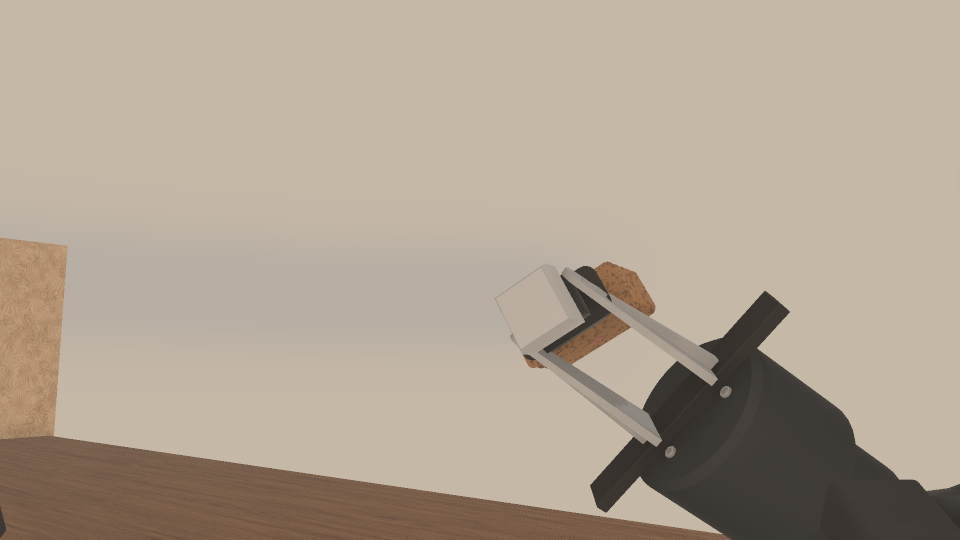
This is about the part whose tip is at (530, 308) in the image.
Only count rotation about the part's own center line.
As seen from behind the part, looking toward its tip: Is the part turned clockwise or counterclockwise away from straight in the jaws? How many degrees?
Counterclockwise, 18°
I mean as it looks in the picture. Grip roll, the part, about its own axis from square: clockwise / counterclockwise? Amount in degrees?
Clockwise, 18°
